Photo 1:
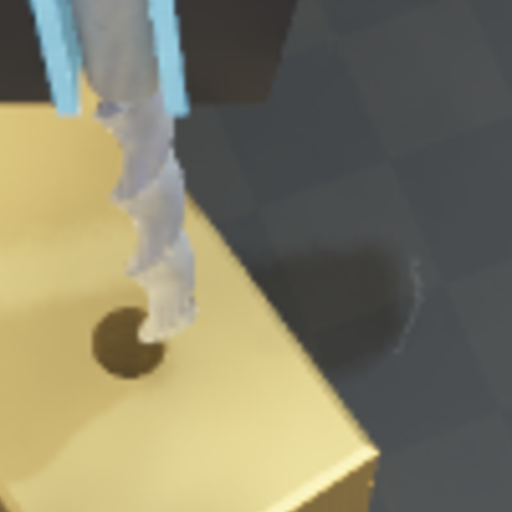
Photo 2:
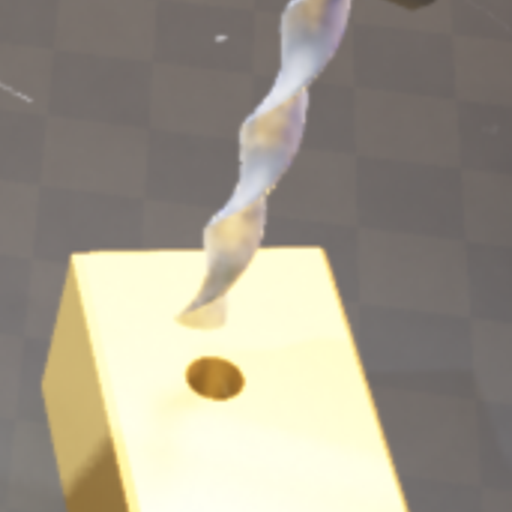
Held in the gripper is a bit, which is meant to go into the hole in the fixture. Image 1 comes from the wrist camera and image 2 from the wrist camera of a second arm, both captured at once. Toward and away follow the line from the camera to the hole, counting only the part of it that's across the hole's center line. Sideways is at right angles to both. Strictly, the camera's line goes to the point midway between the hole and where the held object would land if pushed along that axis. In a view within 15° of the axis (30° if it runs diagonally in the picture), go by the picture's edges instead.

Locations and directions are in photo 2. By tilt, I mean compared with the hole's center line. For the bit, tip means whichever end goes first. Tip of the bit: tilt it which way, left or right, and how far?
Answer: 2.5° to the right

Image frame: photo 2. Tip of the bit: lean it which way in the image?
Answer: Right

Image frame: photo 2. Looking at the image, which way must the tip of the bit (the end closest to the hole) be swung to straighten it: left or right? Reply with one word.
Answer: right

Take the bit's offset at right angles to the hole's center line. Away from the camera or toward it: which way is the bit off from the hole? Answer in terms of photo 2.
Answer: away

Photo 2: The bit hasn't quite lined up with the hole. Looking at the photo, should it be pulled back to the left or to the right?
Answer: It should be pulled back to the right.

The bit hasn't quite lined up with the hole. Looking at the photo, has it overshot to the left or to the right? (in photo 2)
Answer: It has overshot to the left.
